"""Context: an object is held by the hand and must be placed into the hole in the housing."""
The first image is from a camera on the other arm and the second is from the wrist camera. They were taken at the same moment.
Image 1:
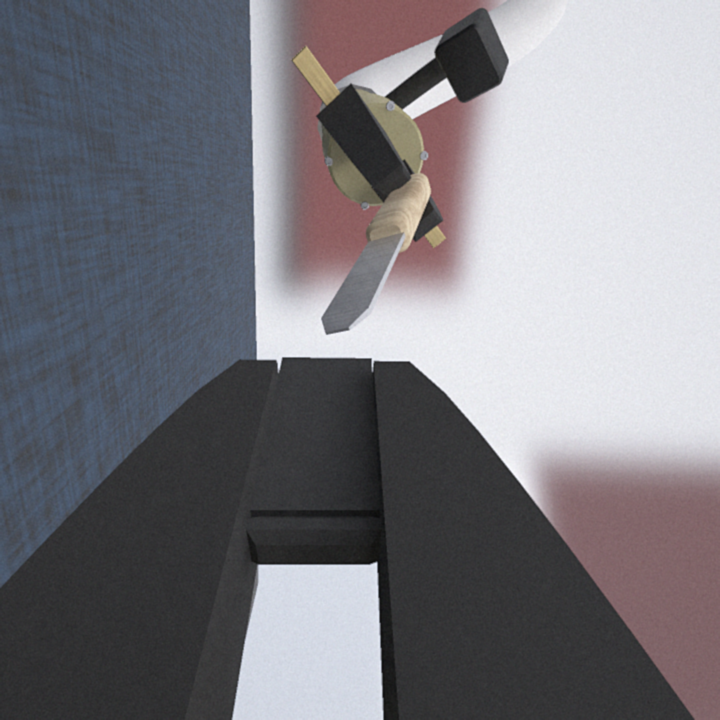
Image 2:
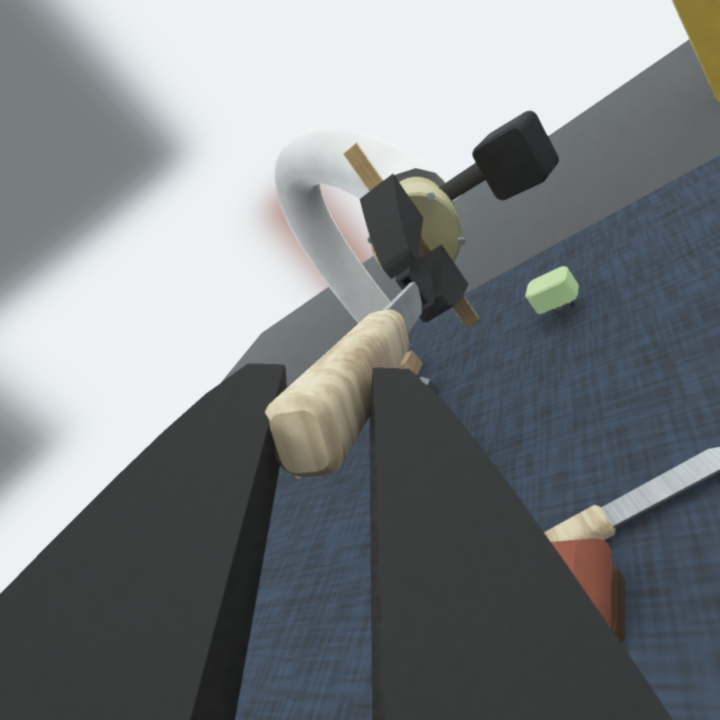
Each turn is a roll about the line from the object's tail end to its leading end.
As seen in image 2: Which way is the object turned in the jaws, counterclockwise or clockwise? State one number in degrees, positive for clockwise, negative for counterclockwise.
-17

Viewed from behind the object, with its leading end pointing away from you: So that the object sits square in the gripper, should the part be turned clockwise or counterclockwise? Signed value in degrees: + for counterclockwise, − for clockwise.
-17
